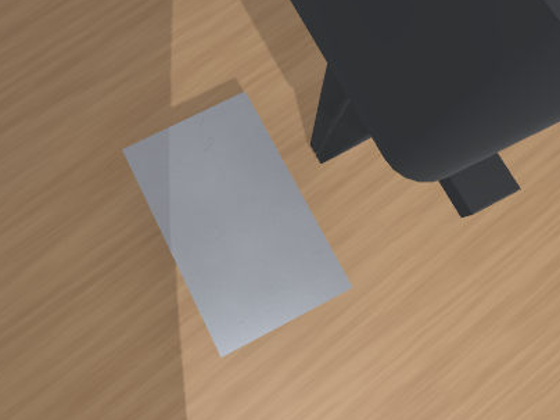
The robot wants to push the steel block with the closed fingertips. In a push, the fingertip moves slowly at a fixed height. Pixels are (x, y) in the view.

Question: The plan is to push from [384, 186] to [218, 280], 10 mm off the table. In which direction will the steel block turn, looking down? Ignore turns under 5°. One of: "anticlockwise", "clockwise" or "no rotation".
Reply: clockwise
